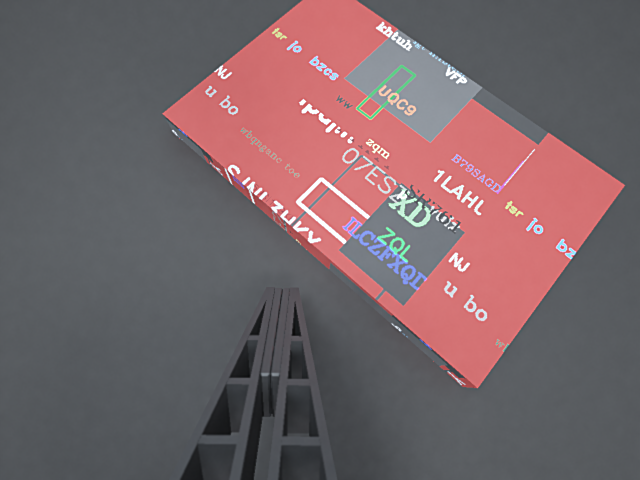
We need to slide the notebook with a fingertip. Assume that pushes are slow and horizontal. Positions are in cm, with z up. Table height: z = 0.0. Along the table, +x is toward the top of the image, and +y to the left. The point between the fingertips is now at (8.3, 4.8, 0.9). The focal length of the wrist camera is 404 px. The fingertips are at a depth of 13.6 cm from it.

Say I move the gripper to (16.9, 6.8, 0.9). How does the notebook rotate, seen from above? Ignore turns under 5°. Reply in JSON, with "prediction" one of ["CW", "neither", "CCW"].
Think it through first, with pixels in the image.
The push goes from (282, 306) to (237, 94).
In the image, it goes mostly up.
The center of mass is at (386, 157).
The push's line passes left of the center of mass.
Pushing up, left of the center of mass, turns it clockwise.
Answer: {"prediction": "CW"}
